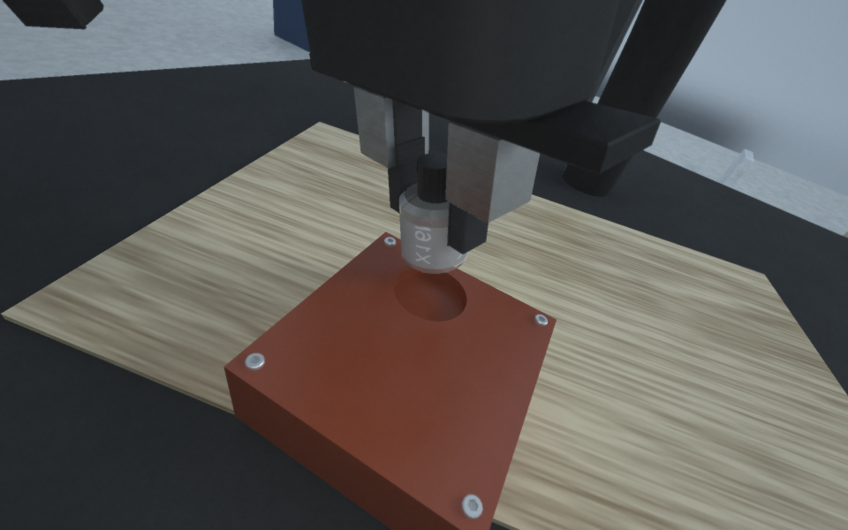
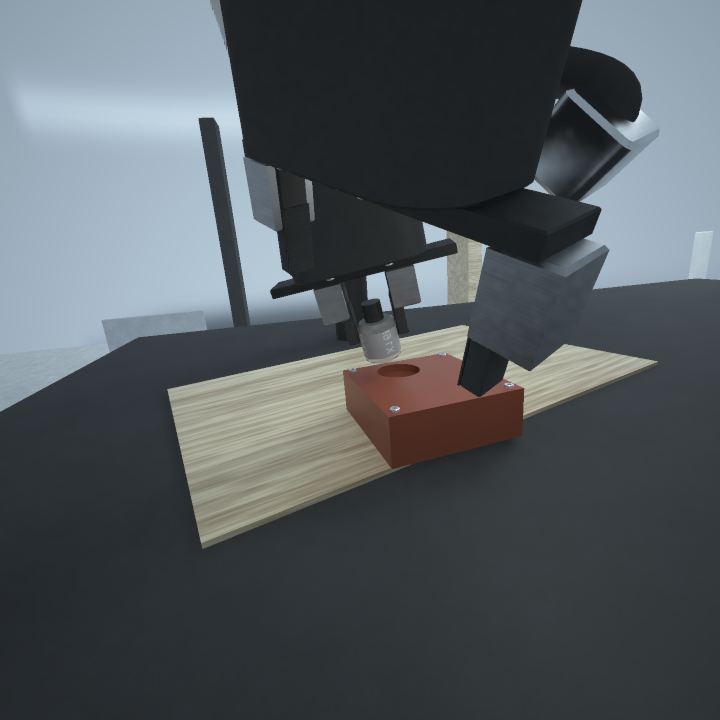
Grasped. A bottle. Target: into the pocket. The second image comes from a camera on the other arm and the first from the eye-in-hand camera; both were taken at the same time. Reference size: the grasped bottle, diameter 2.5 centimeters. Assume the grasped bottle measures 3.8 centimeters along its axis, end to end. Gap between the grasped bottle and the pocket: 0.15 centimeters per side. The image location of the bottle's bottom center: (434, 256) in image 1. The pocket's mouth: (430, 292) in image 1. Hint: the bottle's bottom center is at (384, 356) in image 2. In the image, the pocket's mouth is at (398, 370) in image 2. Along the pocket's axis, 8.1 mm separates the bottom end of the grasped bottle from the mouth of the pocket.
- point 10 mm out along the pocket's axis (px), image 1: (437, 272)
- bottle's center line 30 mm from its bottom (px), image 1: (435, 184)
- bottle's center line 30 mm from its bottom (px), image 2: (373, 314)
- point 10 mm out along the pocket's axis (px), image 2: (397, 355)
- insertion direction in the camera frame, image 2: [0.08, 0.96, 0.27]
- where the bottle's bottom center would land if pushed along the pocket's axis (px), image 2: (384, 367)
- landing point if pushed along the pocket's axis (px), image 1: (429, 271)
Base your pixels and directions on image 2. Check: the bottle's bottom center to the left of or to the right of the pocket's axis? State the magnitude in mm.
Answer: left, 9 mm
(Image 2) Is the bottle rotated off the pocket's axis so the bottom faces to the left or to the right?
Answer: right
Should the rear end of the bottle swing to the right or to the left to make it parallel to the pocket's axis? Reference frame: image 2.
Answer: right
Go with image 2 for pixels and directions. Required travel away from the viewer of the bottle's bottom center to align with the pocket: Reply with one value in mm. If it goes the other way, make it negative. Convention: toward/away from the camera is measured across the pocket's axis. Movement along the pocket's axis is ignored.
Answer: -7
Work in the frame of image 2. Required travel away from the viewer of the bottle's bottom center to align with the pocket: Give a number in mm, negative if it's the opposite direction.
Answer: -7
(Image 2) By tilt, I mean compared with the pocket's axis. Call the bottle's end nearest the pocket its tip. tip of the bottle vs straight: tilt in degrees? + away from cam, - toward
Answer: +8.1°
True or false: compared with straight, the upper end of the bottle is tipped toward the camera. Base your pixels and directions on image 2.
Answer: True
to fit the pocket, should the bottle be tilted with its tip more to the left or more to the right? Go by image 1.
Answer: left
